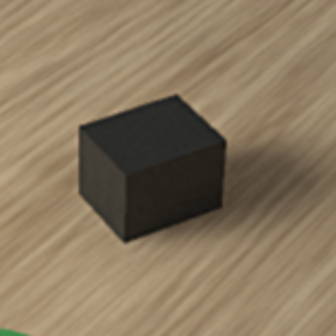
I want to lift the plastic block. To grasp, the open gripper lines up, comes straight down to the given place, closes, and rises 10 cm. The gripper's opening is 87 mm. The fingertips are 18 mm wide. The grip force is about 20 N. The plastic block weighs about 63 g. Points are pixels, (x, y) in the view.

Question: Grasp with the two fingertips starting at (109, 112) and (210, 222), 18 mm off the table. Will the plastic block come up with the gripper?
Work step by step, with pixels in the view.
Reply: Way in: clear.
The fingers overlap it by 18 mm from their tips.
Width at the pads: 39 mm
Once gripped, the pads press on it head-on.
Weight: about 63 g
Center of mass: (151, 167), 3 mm horizontally from the middle of where it's gripped
The pads can hold that.
Answer: Yes.
